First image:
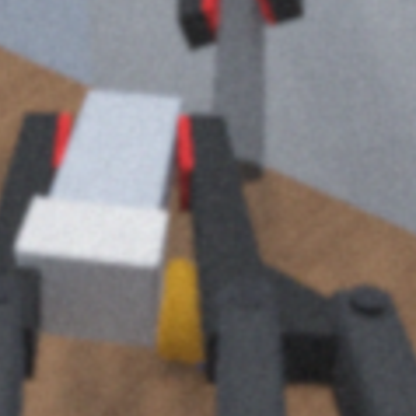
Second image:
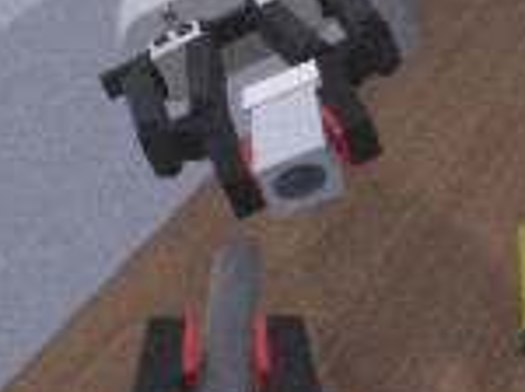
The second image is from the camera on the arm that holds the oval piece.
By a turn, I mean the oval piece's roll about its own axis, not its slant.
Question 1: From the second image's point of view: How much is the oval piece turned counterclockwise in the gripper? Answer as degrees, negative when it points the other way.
22
